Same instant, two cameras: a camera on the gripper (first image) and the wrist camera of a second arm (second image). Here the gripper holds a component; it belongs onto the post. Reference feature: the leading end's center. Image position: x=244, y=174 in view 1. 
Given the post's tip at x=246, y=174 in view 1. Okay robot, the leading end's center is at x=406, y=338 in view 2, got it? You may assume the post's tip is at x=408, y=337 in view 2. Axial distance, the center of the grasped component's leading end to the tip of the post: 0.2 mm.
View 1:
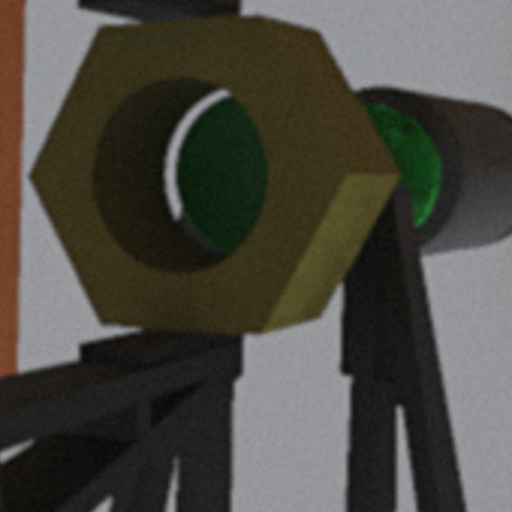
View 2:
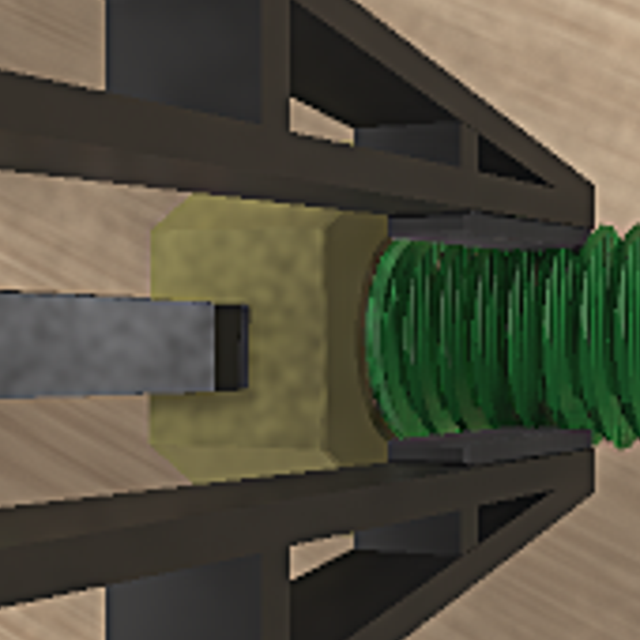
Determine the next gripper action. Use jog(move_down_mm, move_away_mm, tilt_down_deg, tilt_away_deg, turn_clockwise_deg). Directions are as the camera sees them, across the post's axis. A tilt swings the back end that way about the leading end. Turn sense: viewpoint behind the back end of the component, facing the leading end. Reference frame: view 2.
jog(-0.2, 0.1, 0, 0, 0)
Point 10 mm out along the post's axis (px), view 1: x=215, y=174
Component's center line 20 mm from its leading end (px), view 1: x=178, y=175
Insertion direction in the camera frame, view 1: [0.48, 0.00, 0.88]
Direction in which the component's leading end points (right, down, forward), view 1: [0.47, -0.01, 0.88]
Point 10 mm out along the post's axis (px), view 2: x=328, y=337
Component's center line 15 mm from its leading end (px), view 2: x=286, y=337
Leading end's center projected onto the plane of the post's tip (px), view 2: x=408, y=338
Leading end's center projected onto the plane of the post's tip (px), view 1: x=245, y=174
